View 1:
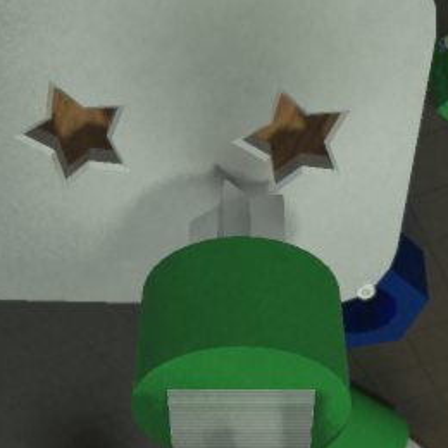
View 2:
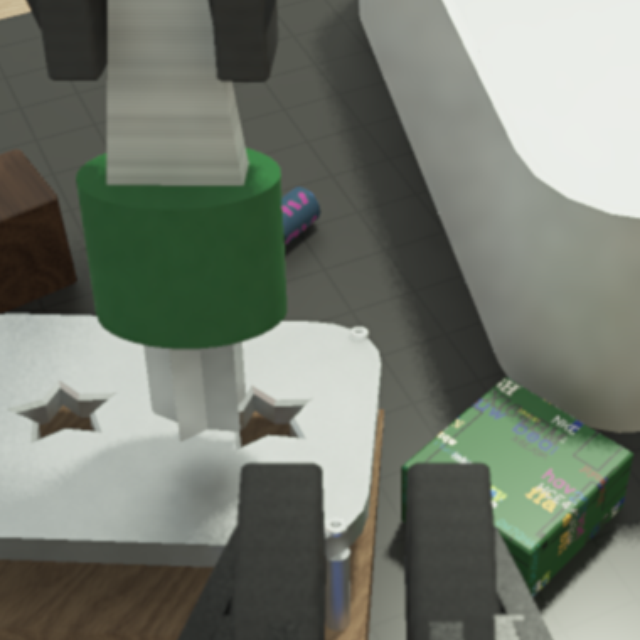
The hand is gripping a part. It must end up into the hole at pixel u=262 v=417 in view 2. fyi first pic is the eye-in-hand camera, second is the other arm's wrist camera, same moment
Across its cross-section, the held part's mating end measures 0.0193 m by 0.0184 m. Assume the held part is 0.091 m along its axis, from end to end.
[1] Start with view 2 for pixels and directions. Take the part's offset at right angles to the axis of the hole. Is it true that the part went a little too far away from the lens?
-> No

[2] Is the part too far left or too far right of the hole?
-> left

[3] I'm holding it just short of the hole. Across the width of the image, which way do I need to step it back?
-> To the right.

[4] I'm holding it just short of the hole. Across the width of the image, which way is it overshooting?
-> To the left.
